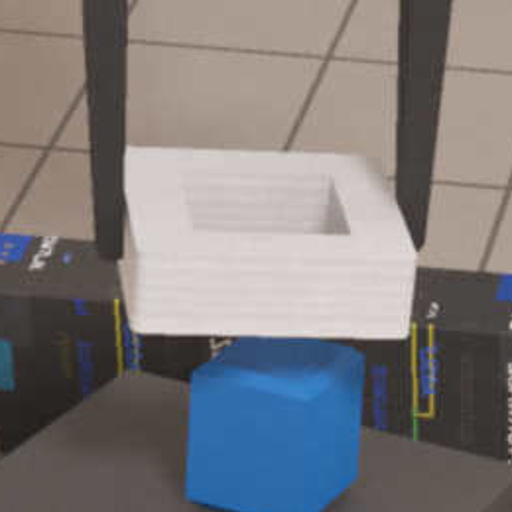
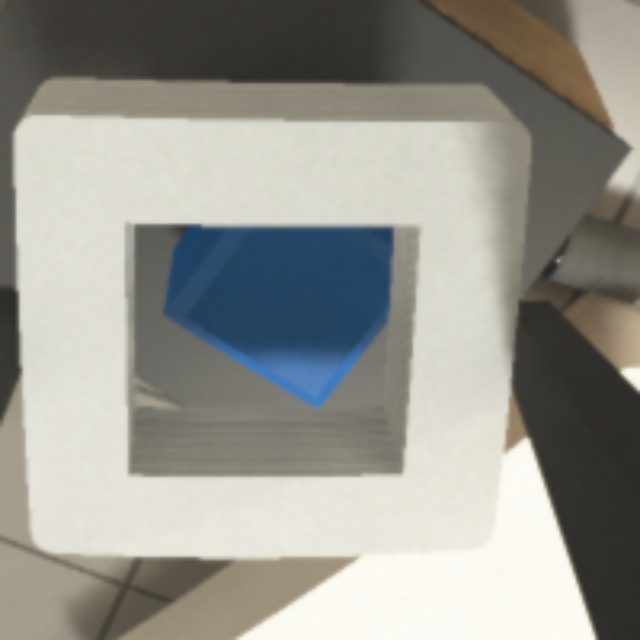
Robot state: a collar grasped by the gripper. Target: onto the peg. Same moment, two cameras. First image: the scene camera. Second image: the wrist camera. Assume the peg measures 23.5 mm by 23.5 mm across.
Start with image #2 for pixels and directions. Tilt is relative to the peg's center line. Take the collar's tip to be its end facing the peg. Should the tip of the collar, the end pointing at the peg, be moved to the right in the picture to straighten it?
Yes
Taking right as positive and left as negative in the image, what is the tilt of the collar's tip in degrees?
-2°
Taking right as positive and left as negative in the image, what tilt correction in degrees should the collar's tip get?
2°
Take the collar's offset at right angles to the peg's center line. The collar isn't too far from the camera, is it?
No, it isn't.
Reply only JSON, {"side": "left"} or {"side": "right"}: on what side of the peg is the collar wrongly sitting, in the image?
{"side": "left"}
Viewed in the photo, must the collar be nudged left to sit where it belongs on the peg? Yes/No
No
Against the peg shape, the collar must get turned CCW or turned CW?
CW
